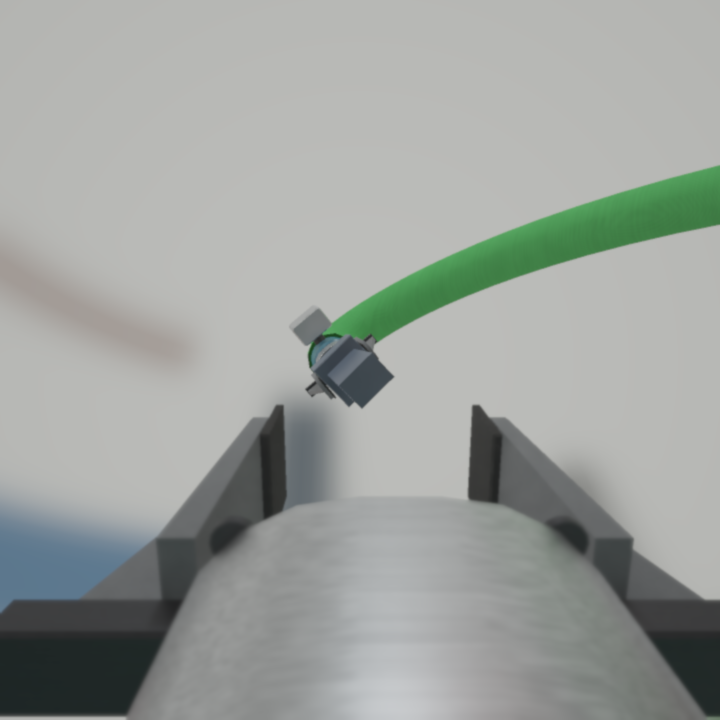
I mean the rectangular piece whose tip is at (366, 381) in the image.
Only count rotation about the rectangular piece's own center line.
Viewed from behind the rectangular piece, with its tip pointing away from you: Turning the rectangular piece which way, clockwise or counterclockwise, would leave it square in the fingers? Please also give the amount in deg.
counterclockwise, 4 degrees
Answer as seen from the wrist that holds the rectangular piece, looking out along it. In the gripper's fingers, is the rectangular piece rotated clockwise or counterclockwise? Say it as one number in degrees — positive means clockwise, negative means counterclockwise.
4
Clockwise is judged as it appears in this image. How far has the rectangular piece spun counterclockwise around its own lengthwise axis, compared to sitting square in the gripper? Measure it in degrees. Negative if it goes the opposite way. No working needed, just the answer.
4
